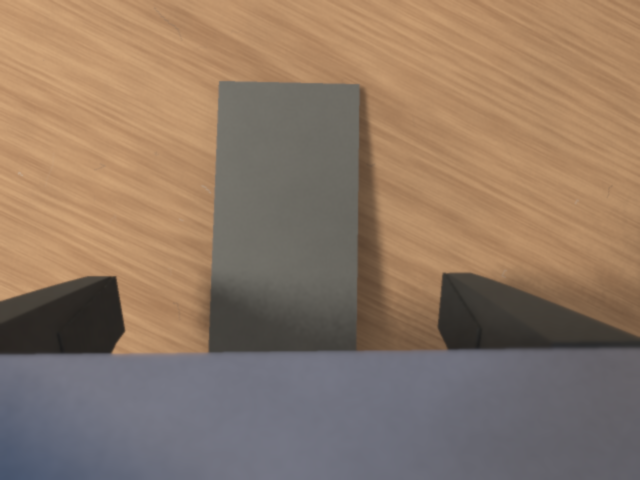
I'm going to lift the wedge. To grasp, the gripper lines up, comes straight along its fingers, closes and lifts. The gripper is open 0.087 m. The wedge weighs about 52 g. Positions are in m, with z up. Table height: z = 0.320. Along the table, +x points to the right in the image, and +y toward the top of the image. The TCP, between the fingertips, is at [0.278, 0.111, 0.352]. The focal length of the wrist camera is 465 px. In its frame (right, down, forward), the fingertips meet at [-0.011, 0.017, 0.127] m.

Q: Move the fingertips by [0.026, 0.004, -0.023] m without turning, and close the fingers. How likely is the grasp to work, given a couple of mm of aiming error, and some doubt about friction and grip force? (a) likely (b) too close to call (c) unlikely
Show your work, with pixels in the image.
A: Open fingertips: [233, 275] and [502, 272]
Their height above the table: 0.009 m
Way in: a finger hits the wedge at [227, 311].
Answer: c

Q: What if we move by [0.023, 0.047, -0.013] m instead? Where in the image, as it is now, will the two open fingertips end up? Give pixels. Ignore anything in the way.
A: [213, 137] and [510, 134]

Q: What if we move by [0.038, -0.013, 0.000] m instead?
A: [261, 350] and [575, 347]
